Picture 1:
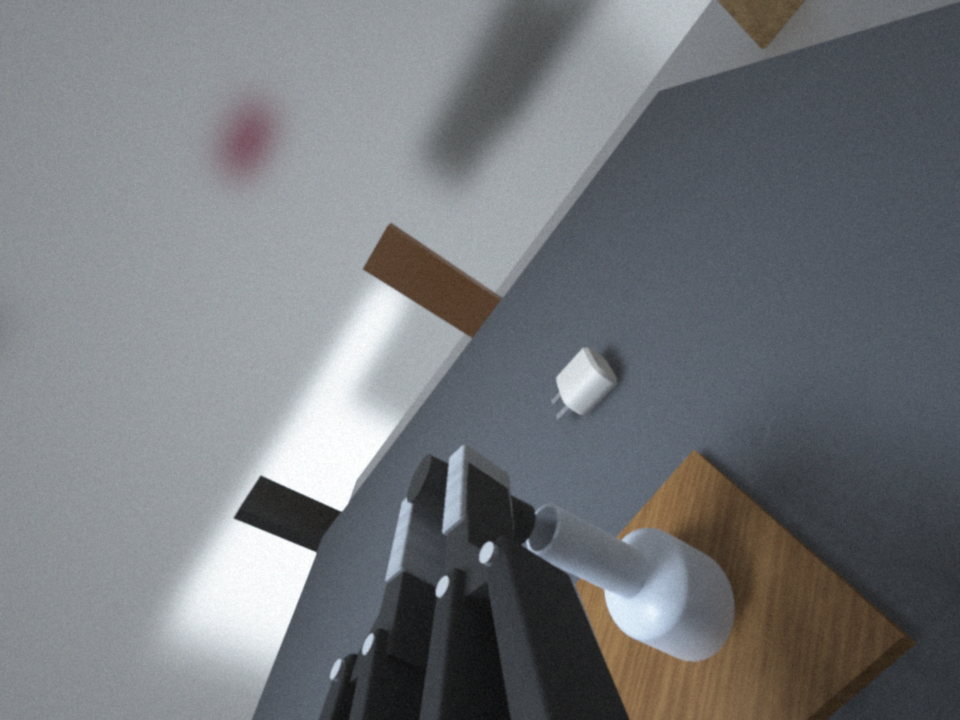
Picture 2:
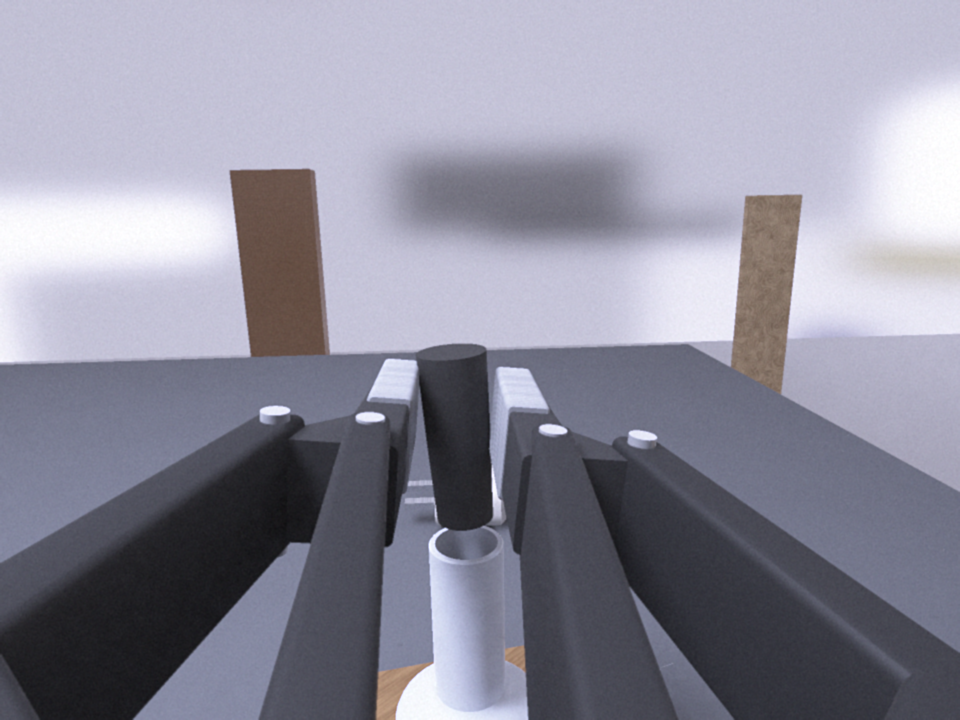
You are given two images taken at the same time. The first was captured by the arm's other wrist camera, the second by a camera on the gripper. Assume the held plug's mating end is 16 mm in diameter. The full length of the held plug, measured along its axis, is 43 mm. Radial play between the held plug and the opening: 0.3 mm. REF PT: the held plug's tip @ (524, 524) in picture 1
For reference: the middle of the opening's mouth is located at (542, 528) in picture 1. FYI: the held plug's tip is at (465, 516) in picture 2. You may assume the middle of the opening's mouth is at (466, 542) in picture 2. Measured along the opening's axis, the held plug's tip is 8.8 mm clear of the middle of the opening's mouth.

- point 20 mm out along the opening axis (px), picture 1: (499, 506)
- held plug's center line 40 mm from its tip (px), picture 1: (427, 481)
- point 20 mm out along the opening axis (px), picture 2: (464, 471)
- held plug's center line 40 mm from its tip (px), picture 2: (452, 365)
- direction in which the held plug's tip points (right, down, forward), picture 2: [0.07, 0.97, 0.24]
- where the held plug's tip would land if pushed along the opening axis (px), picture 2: (466, 546)
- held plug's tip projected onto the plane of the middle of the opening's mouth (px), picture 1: (542, 533)
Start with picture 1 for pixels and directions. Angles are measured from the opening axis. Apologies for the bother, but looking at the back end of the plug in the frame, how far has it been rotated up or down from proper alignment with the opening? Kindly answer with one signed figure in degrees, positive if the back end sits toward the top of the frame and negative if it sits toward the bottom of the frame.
-2°
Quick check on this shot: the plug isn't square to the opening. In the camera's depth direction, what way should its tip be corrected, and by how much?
Away from the camera, 2°
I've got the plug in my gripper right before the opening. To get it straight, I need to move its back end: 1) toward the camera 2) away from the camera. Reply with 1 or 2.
1
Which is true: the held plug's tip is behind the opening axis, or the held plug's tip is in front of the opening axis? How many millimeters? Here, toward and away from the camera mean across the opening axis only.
in front, 1.8 mm
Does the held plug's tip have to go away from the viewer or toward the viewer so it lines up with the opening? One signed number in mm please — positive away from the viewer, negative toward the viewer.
1.8
